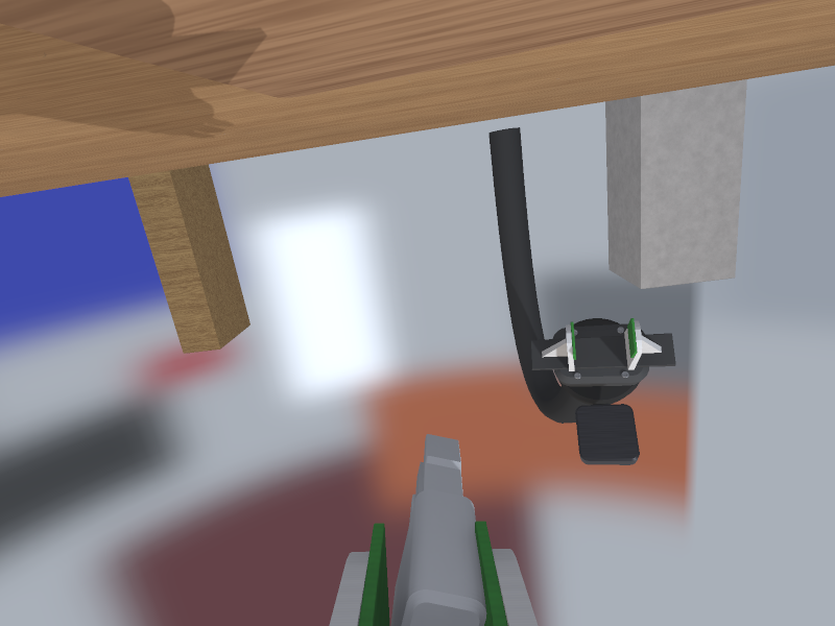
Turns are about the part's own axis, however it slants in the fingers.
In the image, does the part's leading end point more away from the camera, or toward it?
Away
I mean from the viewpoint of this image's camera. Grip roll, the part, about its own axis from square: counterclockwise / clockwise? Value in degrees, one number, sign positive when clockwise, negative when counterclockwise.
+13
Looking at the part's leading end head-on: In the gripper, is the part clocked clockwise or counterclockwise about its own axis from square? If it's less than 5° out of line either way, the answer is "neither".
Counterclockwise
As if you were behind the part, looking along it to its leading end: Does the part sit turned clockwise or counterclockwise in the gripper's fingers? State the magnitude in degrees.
Clockwise, 13°
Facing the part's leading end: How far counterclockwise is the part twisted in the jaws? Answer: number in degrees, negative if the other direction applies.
+13
